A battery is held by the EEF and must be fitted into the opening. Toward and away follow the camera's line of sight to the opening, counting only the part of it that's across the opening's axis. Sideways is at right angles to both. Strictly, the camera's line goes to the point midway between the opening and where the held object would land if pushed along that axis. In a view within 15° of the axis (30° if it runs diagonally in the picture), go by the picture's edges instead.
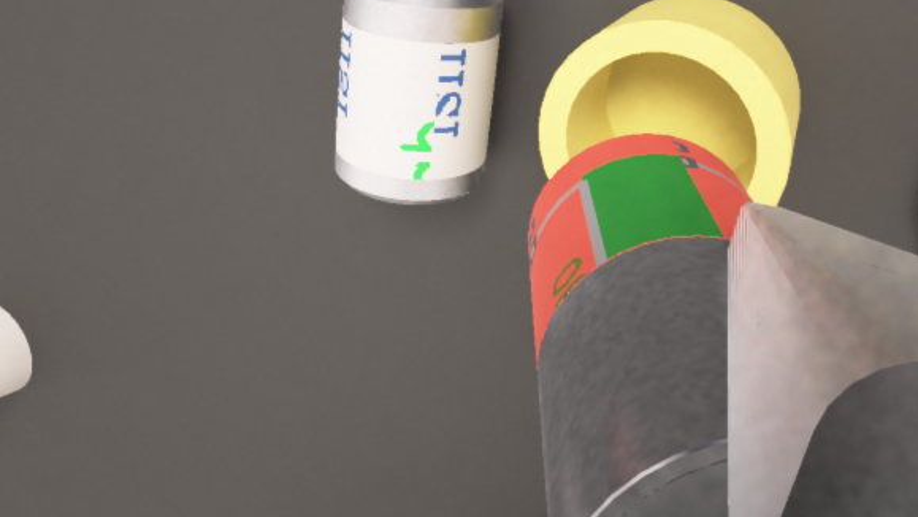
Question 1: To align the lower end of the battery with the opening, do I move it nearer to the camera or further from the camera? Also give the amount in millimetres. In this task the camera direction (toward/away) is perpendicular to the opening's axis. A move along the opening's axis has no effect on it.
nearer, 2 mm
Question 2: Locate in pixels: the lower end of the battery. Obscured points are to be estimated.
x=640, y=237
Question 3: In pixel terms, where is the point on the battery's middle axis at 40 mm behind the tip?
x=704, y=424
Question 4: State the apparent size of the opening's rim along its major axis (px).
195 px
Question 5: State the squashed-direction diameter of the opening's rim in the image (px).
178 px
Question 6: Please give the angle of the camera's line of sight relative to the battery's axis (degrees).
29.1°
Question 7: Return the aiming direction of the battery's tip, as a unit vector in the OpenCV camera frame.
[0.00, -0.31, 0.95]
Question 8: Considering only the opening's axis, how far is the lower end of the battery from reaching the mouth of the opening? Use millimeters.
31 mm
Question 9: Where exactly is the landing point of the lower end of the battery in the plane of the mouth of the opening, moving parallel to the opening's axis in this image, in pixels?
x=678, y=168
